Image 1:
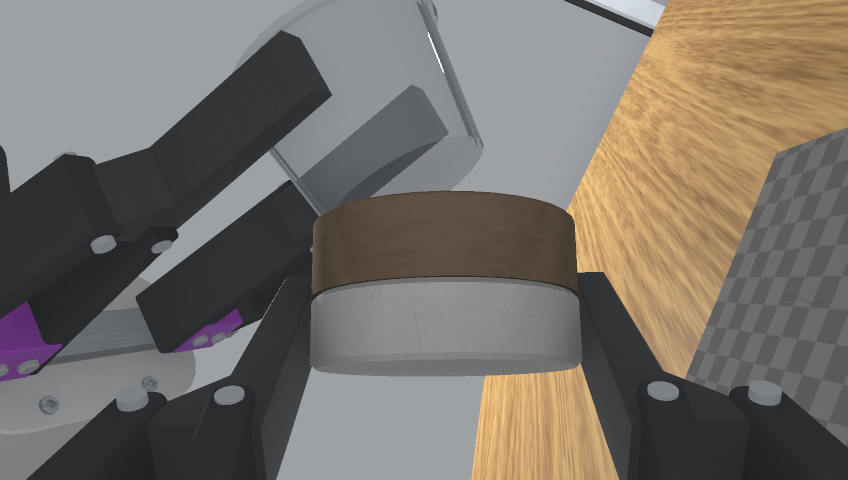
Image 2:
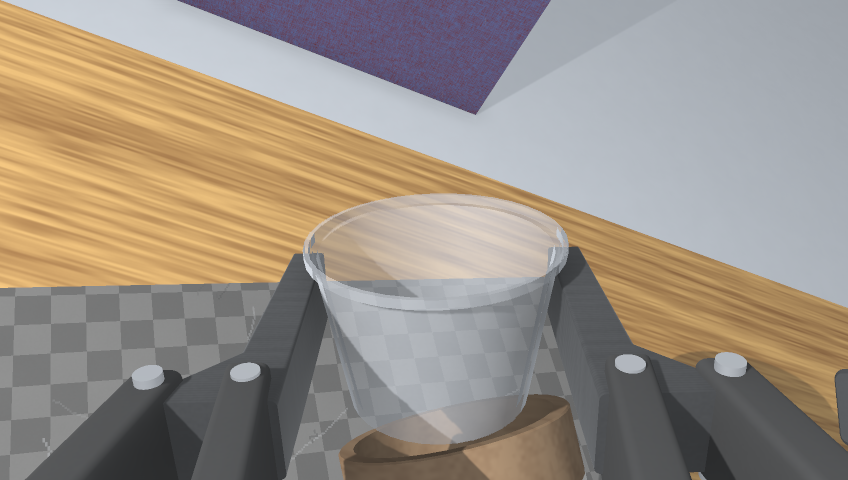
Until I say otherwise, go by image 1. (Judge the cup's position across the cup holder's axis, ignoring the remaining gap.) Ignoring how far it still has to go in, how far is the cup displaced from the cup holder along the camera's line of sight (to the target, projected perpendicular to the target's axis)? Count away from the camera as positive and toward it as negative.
+5.1 mm
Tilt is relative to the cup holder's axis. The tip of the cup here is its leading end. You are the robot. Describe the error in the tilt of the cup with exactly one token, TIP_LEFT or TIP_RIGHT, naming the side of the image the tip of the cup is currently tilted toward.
TIP_RIGHT
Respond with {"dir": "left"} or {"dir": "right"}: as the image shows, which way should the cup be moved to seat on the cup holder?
{"dir": "right"}
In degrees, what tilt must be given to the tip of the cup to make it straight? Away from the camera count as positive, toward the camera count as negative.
+3.2°
